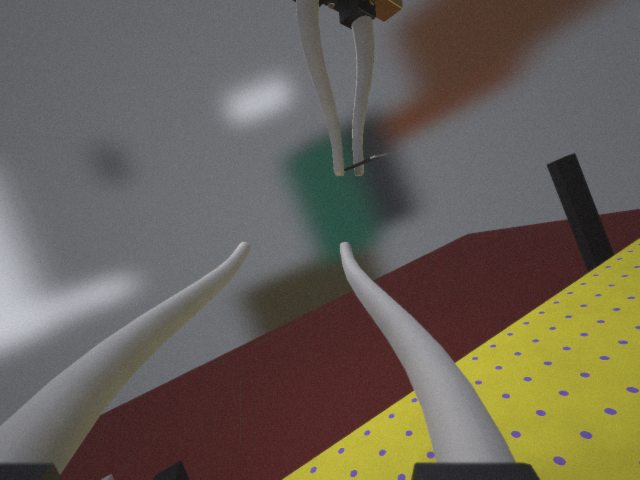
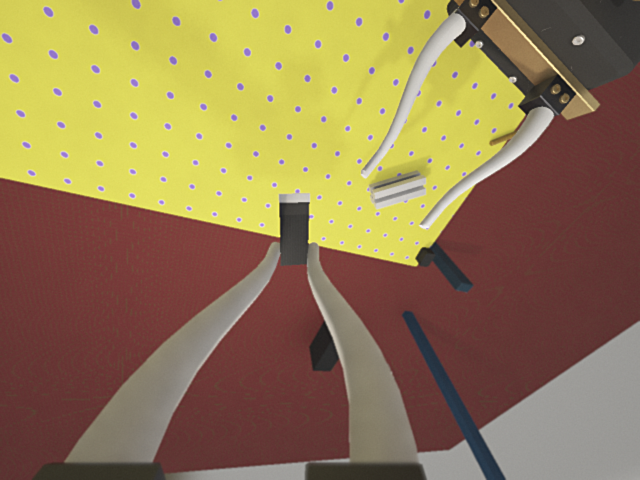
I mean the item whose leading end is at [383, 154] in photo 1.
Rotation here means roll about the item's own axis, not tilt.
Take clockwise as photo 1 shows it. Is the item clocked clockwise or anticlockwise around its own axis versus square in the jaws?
Anticlockwise
